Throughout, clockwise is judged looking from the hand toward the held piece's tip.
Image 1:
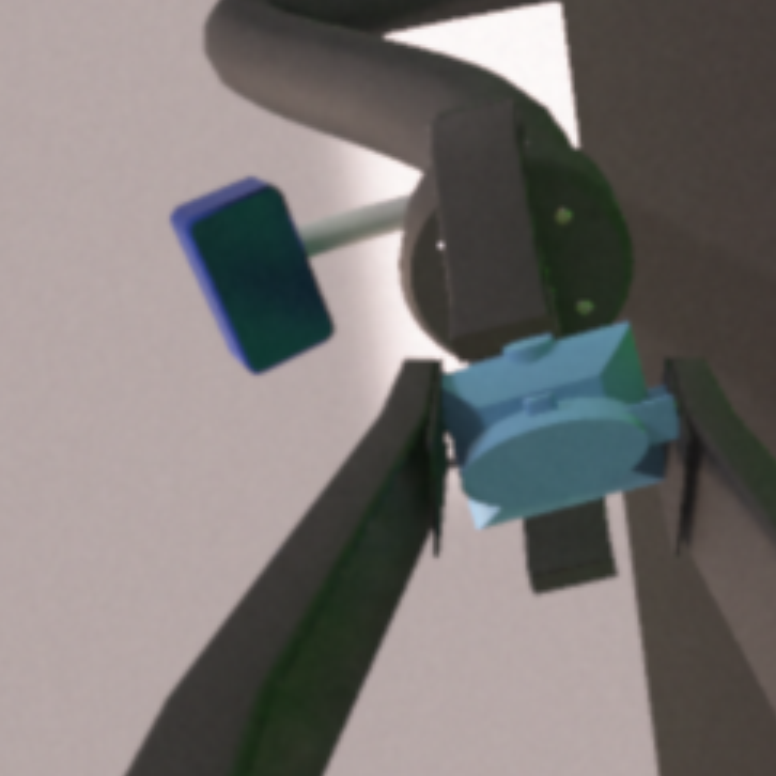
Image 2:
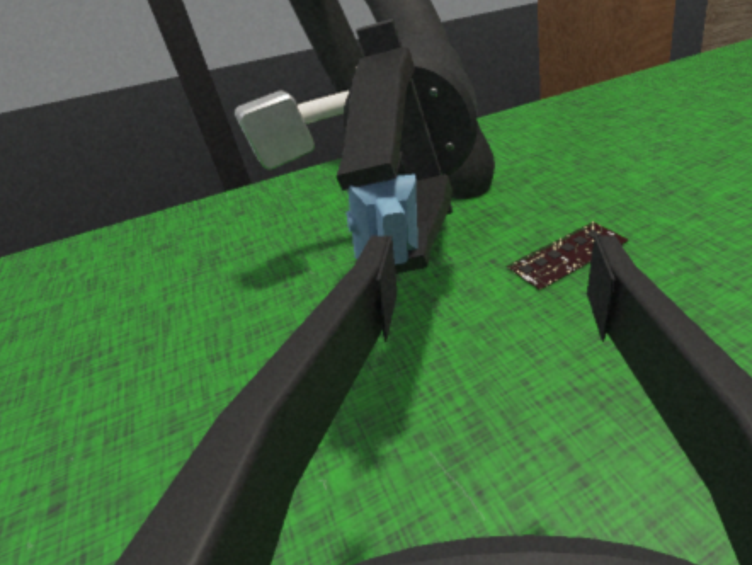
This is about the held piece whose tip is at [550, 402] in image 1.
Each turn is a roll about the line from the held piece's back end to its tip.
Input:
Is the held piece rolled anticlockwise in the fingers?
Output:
yes
